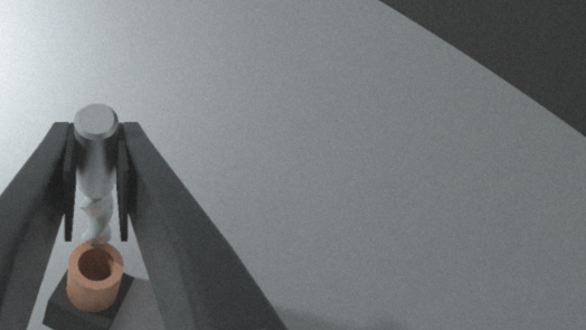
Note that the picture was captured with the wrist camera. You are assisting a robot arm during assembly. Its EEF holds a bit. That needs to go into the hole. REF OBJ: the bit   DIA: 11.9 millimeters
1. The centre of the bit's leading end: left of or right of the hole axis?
Left
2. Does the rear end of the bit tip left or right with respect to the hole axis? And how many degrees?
Left, 3°
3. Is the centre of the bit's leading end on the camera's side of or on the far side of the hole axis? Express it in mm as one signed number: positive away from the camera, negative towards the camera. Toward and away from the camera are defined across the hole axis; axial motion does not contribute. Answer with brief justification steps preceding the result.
Leading end at [96, 237], hole at [96, 264]
Gap along the axis ≈ 3.8 mm
Pushed straight in, it lands at [95, 242]
Its miss has a component of 22.0 px away from the camera
Scale that way ≈ 2.28 px/mm
Offset = 22.0 / 2.28 = 9.6 mm
Answer: 9.6
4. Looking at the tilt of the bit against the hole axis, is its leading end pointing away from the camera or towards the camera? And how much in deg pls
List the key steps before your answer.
If it were straight, the bit would be seen about 28° from end-on
It's seen about 22° from end-on
Its rear end leans 28 - 22 = 6° towards the camera, so its leading end points away from the camera
Answer: Away, 6°
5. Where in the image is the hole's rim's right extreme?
[114, 267]
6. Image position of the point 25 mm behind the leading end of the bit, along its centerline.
[96, 211]
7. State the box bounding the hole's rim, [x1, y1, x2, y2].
[77, 248, 114, 281]
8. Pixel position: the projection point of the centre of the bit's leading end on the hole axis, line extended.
[96, 260]
